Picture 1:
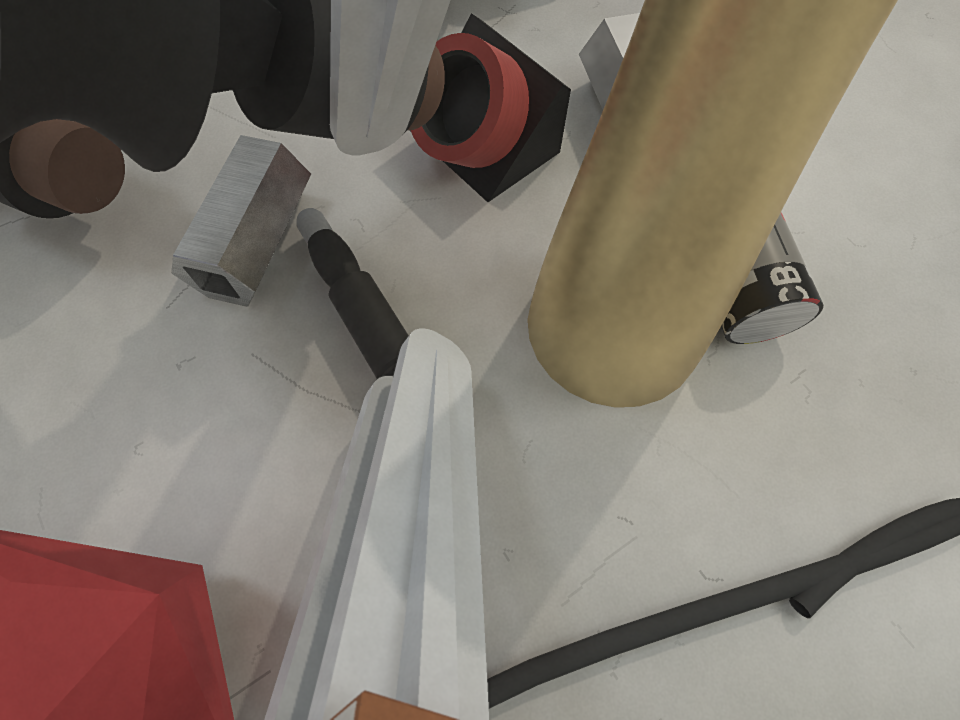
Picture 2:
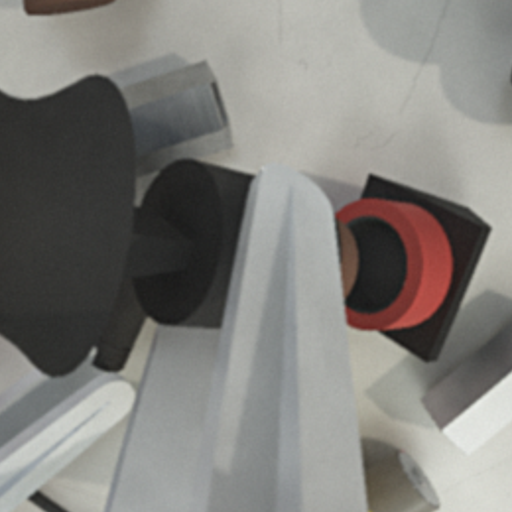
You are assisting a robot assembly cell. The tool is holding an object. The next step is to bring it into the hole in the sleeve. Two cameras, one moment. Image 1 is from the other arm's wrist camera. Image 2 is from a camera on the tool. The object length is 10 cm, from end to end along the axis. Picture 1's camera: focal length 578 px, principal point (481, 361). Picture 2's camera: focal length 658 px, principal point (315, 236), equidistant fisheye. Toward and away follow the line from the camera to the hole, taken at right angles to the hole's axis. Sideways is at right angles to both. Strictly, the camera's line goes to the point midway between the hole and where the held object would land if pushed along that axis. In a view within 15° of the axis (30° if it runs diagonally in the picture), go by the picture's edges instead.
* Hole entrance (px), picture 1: (452, 98)
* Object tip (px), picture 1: (413, 83)
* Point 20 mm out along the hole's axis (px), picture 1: (410, 82)
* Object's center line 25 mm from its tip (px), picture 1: (341, 64)
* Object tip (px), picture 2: (322, 264)
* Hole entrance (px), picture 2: (366, 264)
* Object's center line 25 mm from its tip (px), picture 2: (246, 252)
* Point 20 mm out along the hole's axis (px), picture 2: (319, 264)
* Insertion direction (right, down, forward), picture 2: [0.65, 0.04, 0.76]
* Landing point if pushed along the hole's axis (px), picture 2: (366, 264)
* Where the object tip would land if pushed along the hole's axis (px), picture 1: (452, 98)
